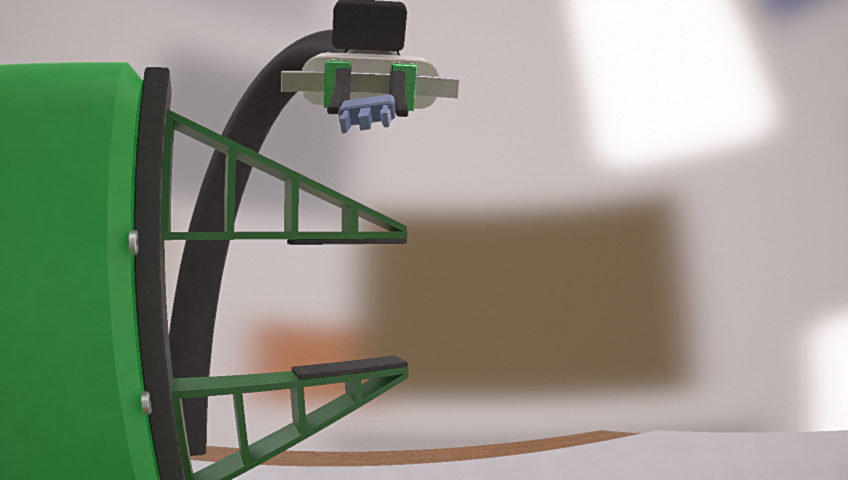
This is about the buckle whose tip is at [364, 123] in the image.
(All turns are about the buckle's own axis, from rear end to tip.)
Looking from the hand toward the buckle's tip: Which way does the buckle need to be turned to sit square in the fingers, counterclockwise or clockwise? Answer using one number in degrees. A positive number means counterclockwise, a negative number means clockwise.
11

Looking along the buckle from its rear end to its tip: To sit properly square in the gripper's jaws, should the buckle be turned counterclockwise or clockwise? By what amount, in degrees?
11° counterclockwise

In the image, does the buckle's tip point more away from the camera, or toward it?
Toward
